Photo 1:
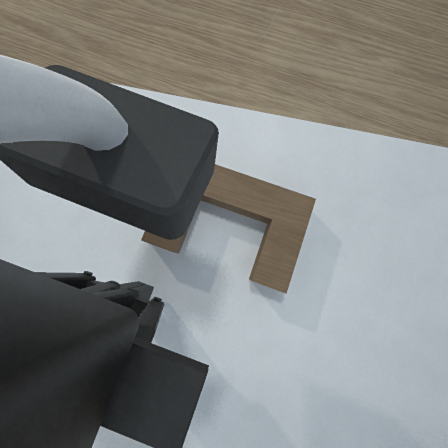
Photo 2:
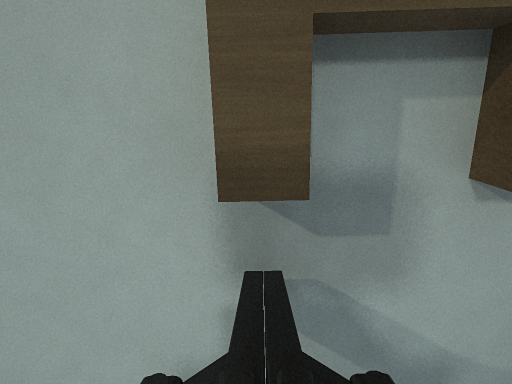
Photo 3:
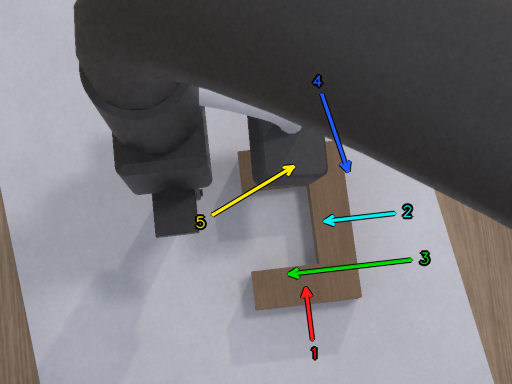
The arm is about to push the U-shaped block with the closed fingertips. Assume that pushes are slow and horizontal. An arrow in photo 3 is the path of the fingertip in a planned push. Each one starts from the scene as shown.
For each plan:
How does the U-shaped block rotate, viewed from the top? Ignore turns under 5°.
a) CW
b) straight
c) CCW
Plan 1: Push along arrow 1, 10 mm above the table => b
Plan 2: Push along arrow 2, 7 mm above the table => b
